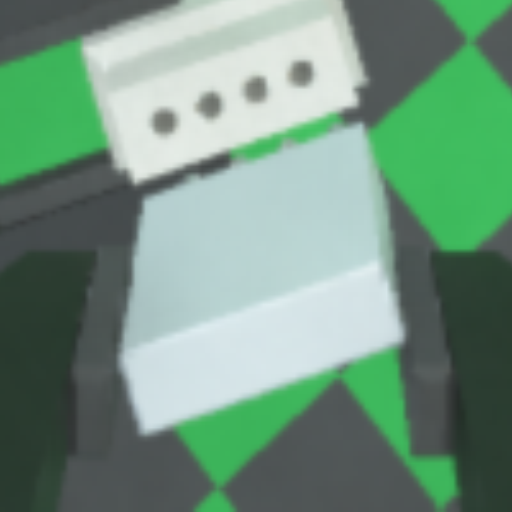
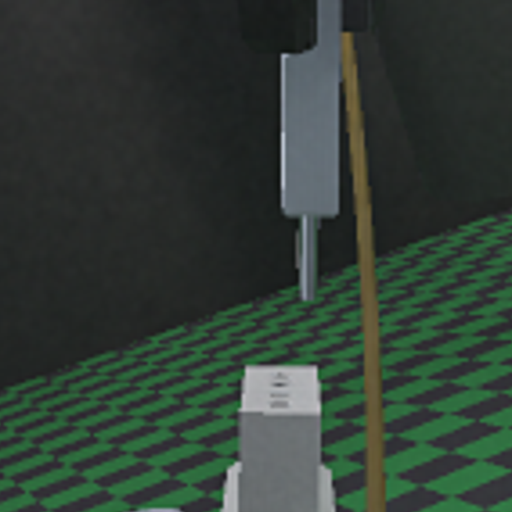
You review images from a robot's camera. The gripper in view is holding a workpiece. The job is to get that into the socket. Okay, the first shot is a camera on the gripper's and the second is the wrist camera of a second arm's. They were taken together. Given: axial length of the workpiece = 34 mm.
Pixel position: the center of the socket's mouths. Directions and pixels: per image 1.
(233, 99)

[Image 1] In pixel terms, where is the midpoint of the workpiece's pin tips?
(265, 157)

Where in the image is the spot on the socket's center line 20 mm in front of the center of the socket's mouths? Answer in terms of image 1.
(254, 179)

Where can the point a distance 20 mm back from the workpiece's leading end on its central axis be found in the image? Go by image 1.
(263, 259)

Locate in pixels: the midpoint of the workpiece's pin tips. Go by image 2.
(307, 282)

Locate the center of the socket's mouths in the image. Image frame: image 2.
(281, 388)

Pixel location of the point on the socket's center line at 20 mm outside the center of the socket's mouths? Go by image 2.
(285, 158)

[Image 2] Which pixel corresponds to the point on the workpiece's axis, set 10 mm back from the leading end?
(308, 169)

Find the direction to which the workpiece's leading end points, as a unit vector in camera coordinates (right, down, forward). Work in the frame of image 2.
[-0.01, 1.00, 0.03]

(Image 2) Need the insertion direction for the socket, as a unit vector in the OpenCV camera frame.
[-0.02, 1.00, -0.06]

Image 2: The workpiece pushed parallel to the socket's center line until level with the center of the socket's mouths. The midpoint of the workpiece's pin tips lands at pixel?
(305, 386)

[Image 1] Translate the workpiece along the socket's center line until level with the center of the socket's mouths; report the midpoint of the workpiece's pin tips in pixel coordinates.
(255, 122)

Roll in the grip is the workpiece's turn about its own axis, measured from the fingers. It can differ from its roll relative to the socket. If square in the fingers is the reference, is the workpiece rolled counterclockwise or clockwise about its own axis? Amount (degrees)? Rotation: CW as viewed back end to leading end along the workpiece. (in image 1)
19.1 degrees counterclockwise

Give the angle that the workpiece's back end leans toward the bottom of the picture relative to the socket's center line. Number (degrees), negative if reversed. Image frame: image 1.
1.1

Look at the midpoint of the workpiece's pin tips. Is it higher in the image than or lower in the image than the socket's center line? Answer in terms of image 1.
lower

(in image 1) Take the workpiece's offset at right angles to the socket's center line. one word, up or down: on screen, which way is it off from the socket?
down

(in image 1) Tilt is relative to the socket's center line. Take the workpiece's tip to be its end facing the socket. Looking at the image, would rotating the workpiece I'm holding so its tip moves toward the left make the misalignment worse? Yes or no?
No

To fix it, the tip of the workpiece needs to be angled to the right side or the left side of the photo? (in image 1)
It needs to be angled to the left side.

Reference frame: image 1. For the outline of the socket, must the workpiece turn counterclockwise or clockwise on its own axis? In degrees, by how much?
1.0 degrees clockwise

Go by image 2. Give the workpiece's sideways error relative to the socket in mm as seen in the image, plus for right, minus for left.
+2 mm

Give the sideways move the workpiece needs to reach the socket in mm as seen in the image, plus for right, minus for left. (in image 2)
-2 mm
